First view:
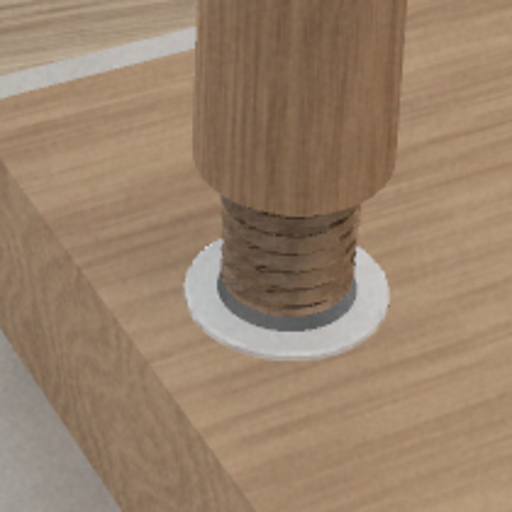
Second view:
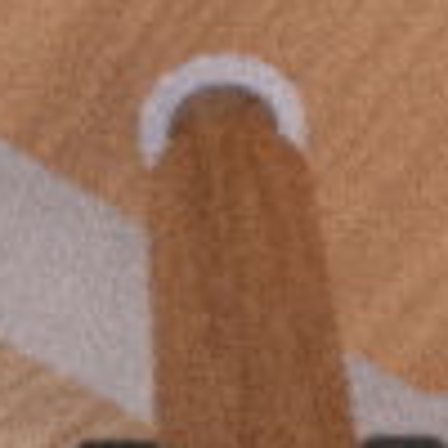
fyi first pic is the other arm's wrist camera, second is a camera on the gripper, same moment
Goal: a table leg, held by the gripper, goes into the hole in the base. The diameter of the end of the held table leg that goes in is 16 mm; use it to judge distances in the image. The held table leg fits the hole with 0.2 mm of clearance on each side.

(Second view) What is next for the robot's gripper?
It's lined up and straight, so push it straight in.
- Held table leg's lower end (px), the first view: (287, 276)
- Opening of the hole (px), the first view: (287, 285)
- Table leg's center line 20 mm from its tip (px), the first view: (295, 131)
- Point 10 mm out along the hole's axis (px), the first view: (291, 216)
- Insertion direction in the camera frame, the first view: [-0.05, 0.67, 0.74]
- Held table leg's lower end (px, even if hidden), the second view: (223, 138)
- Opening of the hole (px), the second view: (223, 134)
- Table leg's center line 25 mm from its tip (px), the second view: (232, 223)
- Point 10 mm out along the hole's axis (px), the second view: (226, 165)
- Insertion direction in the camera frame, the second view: [0.00, -0.43, 0.90]
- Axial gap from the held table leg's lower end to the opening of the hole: 1.4 mm
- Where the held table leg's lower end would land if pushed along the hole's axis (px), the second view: (223, 134)
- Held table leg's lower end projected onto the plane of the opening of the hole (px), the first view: (286, 285)
